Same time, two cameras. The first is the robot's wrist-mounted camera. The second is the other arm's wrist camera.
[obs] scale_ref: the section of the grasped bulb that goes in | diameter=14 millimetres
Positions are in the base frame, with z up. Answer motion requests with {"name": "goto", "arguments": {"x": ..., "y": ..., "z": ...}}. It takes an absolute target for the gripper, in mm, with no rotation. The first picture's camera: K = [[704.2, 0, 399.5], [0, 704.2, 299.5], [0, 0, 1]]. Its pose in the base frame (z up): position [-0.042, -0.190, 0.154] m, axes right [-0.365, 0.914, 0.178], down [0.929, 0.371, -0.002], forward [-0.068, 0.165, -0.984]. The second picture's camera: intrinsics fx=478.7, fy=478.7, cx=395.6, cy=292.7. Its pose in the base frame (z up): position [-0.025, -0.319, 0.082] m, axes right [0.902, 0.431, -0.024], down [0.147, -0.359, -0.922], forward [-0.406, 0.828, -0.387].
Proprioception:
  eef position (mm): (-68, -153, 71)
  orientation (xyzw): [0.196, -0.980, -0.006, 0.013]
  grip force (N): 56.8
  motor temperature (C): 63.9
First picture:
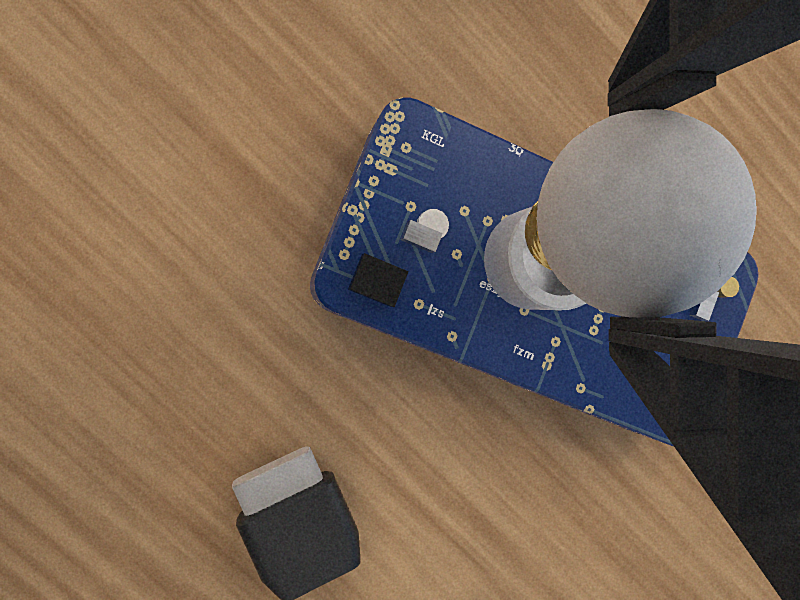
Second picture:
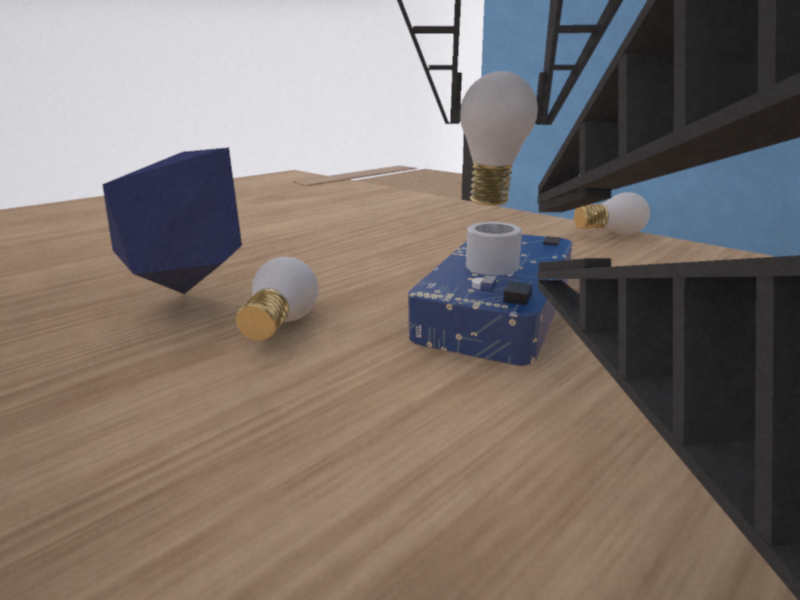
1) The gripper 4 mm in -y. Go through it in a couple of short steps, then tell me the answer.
Now at (-68, -153, 71)
Move by (0, -4, 0)
x: -68 + 0 = -68
y: -153 - 4 = -157
z: 71 + 0 = 71
Answer: {"name": "goto", "arguments": {"x": -68, "y": -157, "z": 71}}
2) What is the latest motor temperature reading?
63.9 C
